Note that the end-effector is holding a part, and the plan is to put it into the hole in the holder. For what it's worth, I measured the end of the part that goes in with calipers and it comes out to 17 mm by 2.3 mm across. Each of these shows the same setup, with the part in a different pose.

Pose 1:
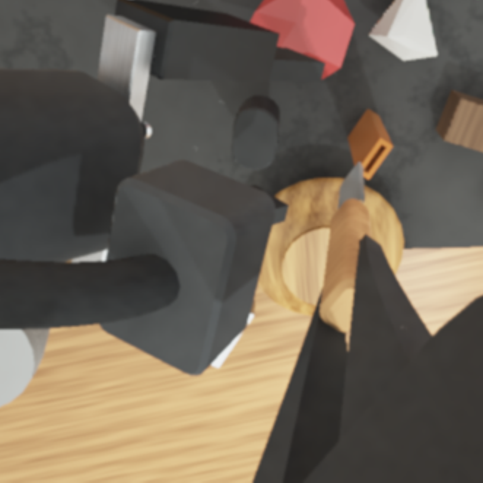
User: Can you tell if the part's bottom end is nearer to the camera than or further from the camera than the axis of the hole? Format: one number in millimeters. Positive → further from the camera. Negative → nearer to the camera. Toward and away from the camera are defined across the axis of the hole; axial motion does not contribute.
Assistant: 3.2
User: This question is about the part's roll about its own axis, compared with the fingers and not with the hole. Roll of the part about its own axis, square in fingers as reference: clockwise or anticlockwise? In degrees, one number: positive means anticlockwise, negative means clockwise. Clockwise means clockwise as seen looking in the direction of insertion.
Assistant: 0
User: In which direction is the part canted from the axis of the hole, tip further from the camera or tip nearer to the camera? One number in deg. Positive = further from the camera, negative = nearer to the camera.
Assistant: 8
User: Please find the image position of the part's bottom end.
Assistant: (351, 172)
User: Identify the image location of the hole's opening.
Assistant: (374, 159)
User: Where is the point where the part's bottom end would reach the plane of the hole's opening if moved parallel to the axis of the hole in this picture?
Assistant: (351, 171)

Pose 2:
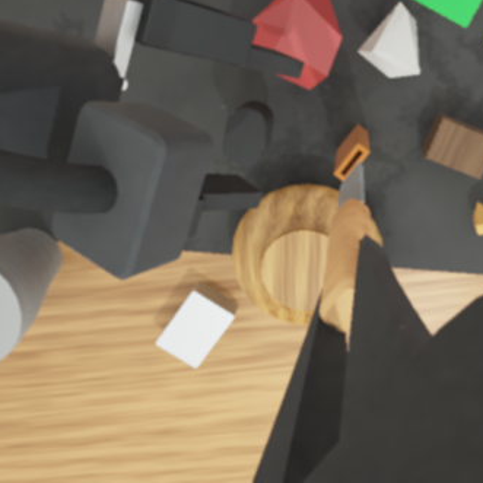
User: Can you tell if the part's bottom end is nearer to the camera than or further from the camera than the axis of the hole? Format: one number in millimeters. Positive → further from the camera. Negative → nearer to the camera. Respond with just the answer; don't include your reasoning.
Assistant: 0.0
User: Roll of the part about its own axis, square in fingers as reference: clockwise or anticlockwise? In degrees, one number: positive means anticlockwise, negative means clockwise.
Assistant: 0
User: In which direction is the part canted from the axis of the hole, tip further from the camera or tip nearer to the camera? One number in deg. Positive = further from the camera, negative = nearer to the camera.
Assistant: 0
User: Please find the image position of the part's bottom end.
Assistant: (351, 172)
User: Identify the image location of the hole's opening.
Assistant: (351, 163)
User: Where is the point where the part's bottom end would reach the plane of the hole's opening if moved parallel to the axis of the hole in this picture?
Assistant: (351, 163)

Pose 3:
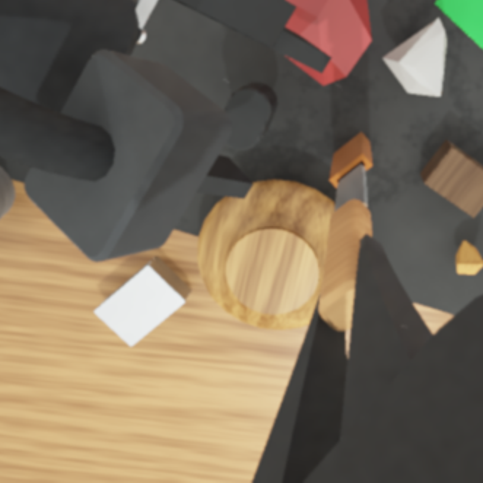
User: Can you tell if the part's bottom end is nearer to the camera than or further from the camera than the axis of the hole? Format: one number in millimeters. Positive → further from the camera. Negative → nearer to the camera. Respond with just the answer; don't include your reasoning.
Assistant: -0.2
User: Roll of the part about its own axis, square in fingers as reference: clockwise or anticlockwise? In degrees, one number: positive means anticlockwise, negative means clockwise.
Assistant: -14
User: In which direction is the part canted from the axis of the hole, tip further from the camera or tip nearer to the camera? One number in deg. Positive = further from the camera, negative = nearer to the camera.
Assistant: 0
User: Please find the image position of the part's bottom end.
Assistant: (351, 172)
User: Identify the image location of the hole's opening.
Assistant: (350, 172)
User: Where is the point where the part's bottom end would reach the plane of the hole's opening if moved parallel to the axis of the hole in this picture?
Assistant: (351, 172)

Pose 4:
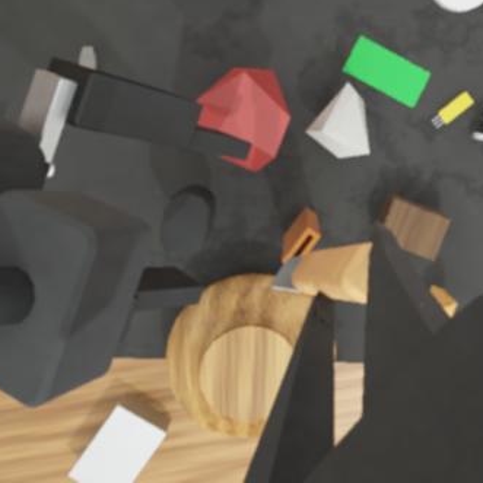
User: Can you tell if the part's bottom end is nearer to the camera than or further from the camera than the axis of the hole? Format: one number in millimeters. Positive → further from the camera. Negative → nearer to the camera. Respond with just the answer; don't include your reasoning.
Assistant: 10.8
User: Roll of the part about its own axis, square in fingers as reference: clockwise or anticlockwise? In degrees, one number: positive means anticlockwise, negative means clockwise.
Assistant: 0
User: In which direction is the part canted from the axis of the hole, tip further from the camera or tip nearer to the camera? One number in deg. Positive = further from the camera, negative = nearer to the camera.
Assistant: 18
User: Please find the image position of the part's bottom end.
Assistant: (279, 272)
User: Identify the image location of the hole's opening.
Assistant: (301, 248)
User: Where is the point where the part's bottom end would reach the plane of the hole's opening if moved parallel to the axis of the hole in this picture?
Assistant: (279, 268)

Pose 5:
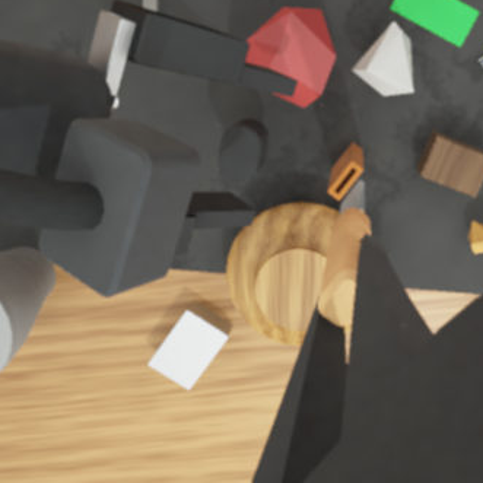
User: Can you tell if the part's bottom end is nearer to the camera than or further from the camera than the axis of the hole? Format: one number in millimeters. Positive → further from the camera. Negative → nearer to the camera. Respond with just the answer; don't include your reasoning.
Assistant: 0.4
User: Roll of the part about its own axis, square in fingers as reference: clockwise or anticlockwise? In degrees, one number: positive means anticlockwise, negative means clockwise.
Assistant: 0
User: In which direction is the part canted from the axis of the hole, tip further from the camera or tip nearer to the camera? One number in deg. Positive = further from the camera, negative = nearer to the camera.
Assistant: 3
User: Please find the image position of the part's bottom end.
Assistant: (352, 190)
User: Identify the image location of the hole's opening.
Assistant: (345, 180)
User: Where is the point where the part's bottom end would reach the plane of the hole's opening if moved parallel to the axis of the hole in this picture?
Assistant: (352, 182)

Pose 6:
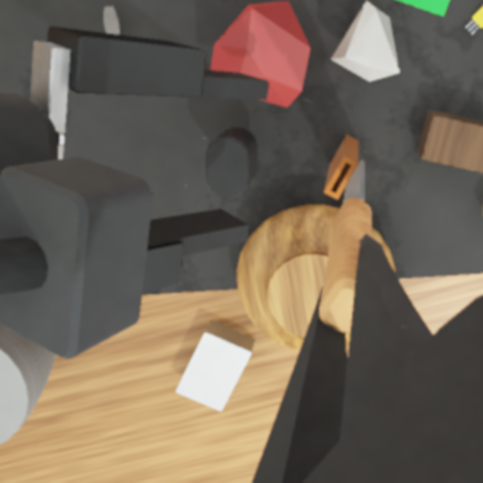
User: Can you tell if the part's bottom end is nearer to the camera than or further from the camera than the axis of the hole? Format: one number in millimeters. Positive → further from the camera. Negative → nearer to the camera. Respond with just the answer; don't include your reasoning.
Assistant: -4.4
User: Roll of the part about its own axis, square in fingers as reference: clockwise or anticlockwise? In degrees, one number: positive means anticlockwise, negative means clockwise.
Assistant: 8
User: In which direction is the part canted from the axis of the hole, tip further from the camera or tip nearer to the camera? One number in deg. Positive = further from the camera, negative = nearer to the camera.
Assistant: -1
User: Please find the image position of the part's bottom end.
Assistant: (355, 171)
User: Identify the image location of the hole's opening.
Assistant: (340, 178)
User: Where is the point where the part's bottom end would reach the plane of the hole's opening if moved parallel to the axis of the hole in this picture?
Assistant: (355, 171)

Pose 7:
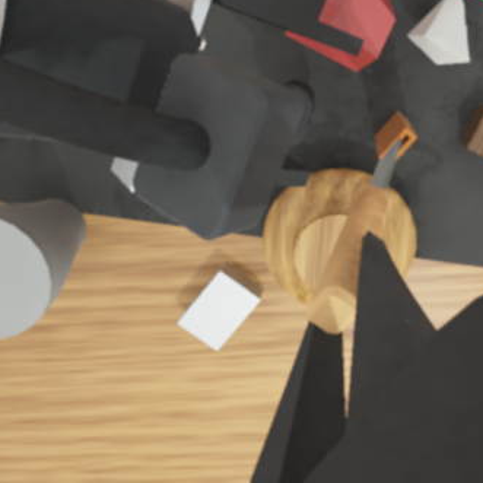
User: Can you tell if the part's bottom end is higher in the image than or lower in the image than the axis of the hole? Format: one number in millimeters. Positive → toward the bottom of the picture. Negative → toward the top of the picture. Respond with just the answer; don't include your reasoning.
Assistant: -4.3
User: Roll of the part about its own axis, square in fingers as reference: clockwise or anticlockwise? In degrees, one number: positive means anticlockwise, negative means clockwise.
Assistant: 0
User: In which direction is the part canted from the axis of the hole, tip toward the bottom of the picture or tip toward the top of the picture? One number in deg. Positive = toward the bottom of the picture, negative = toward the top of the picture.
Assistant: -7
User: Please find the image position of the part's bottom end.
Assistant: (391, 148)
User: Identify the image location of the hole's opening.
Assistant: (397, 147)
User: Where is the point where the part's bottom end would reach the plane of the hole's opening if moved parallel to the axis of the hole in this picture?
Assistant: (389, 140)

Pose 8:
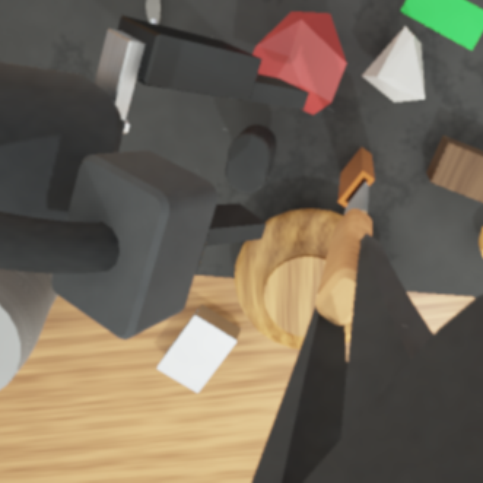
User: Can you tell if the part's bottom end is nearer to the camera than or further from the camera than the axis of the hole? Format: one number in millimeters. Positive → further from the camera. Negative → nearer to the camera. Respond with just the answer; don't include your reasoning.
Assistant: -2.7
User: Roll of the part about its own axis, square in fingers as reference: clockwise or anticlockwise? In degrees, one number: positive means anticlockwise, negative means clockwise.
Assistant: 0
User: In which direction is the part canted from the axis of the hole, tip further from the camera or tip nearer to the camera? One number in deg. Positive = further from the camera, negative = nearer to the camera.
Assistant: 6
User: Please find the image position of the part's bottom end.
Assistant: (357, 192)
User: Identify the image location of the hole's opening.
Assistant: (356, 190)
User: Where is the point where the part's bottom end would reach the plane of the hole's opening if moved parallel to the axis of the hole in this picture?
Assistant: (357, 186)
